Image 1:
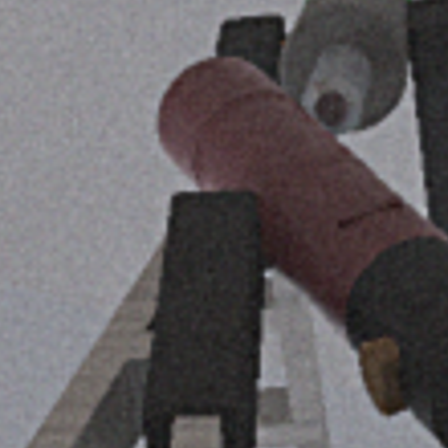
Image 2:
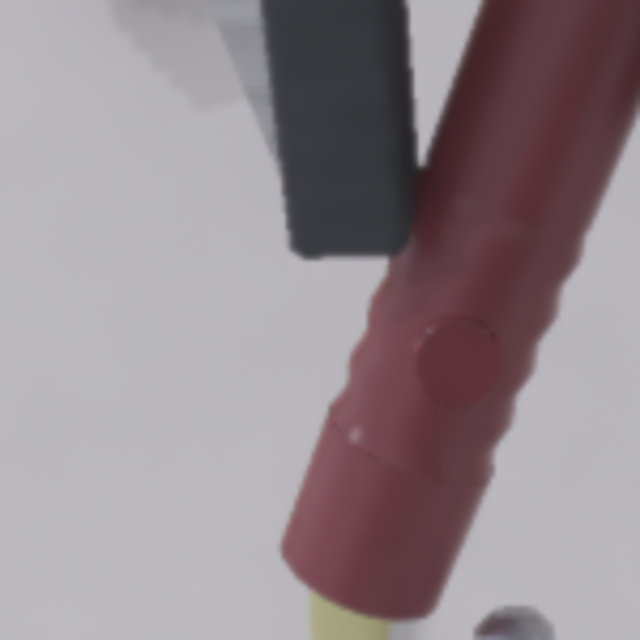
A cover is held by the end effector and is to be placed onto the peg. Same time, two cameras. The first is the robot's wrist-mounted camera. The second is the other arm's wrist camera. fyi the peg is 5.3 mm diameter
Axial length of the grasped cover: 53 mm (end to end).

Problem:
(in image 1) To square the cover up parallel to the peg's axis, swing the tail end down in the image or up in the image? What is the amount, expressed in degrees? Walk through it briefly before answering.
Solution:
Leading end at [215, 115]
30 mm back along its center line: [356, 251]
If it were straight, that would be at [168, 190]
The difference has a component of 69.2 px down in the image
At about 13.56 px/mm, that's 69.2 / 13.56 = 5.1 mm
Its tail end leans asin(5.1 / 30) = 10° that way, so its leading end points up in the image
Answer: Up, 10 deg
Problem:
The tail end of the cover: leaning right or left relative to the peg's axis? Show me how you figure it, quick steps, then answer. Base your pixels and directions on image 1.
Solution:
Leading end at [215, 115]
30 mm back along its center line: [356, 251]
If it were straight, that would be at [168, 190]
The difference has a component of 183.7 px right
At about 13.87 px/mm, that's 183.7 / 13.87 = 13.2 mm
Its tail end leans asin(13.2 / 30) = 26° that way, so its leading end points left
Answer: Right
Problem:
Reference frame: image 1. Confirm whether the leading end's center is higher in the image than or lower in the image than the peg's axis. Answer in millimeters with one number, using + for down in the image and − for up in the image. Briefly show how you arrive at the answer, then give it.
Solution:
Leading end at [215, 115], peg at [331, 108]
Gap along the axis ≈ 2.5 mm
Pushed straight on, it lands at [218, 110]
Its miss has a component of 3.2 px down in the image
Scale that way ≈ 11.37 px/mm
Offset = 3.2 / 11.37 = 0.3 mm
Answer: +0.3
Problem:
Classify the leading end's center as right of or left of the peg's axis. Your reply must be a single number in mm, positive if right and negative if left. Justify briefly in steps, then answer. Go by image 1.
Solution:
Leading end at [215, 115], peg at [331, 108]
Gap along the axis ≈ 2.5 mm
Pushed straight on, it lands at [218, 110]
Its miss has a component of 112.7 px left
Scale that way ≈ 11.46 px/mm
Offset = 112.7 / 11.46 = 9.8 mm
Answer: -9.8
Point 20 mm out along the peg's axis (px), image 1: [317, 153]
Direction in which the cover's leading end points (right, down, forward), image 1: [-0.38, -0.40, 0.84]
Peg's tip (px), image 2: [513, 611]
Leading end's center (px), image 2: [358, 576]
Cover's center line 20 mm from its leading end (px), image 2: [474, 280]
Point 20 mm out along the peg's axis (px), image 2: [499, 277]
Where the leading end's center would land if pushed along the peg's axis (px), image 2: [361, 616]
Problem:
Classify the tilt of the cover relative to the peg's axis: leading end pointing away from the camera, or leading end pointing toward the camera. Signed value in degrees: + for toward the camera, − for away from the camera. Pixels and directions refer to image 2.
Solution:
-15
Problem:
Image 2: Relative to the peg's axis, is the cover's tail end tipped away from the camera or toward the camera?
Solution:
Toward
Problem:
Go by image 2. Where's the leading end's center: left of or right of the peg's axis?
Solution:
Left
